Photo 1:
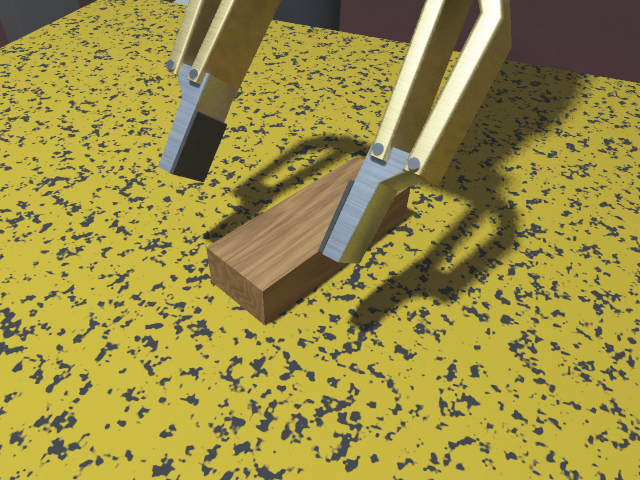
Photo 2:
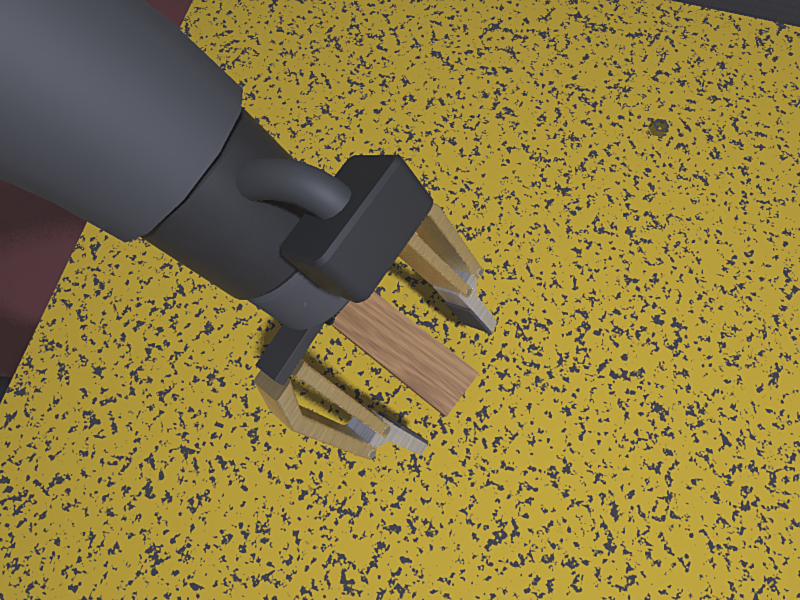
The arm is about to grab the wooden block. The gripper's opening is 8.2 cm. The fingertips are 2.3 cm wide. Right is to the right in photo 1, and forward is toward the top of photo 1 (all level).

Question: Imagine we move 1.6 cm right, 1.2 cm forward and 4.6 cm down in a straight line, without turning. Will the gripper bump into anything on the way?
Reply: Yes.
